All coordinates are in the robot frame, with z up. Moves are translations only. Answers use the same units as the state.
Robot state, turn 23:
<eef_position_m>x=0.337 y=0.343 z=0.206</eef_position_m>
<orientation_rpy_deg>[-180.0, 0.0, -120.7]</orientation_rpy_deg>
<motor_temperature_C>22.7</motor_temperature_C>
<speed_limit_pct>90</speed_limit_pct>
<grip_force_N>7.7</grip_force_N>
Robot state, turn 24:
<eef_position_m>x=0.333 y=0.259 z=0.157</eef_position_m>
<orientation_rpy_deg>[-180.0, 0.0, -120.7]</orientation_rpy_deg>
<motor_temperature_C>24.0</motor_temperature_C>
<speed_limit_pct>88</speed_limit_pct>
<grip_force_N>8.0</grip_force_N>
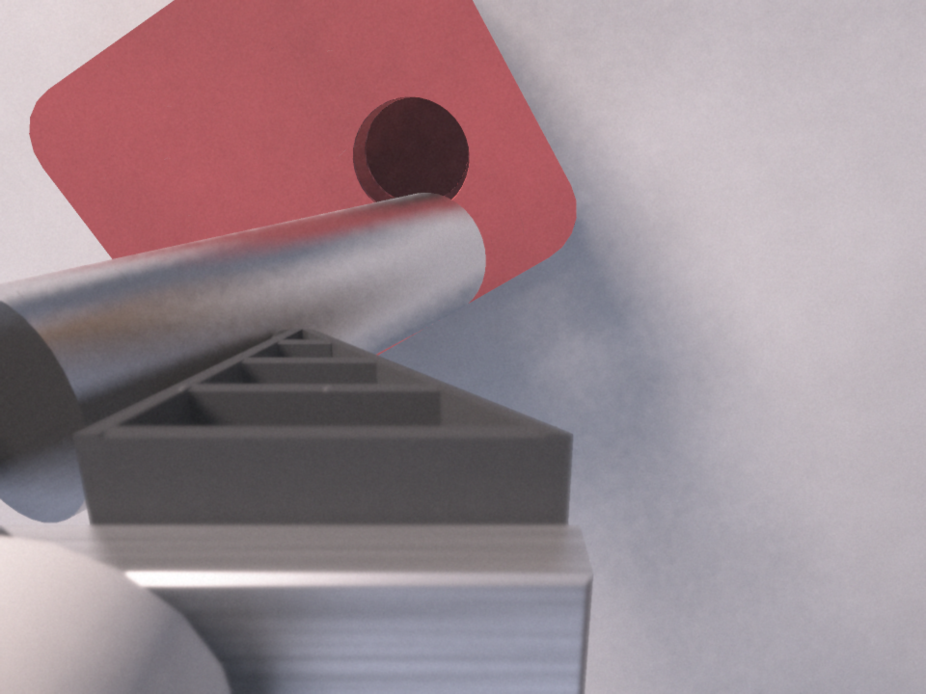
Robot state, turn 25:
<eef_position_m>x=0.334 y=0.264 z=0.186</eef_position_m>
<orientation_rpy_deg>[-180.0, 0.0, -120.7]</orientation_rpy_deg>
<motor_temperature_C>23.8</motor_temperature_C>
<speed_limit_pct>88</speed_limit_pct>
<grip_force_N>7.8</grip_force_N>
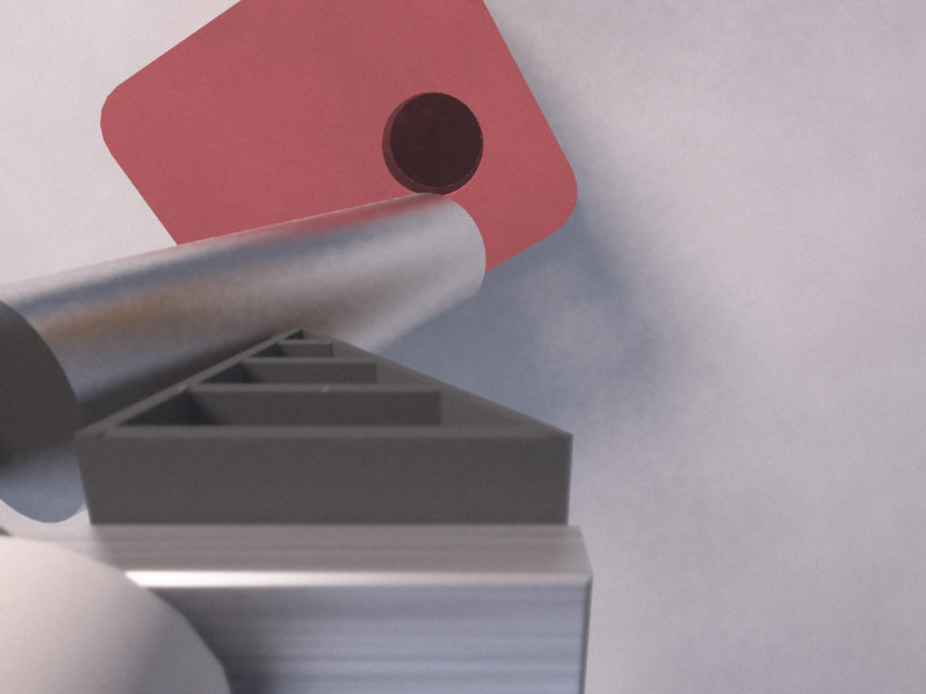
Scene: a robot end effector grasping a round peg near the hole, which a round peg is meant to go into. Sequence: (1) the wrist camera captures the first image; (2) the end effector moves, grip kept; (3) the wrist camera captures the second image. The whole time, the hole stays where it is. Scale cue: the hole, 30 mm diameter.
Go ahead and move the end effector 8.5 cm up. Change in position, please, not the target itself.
x=0.000 y=0.000 z=0.085
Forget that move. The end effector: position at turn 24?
x=0.333 y=0.259 z=0.157
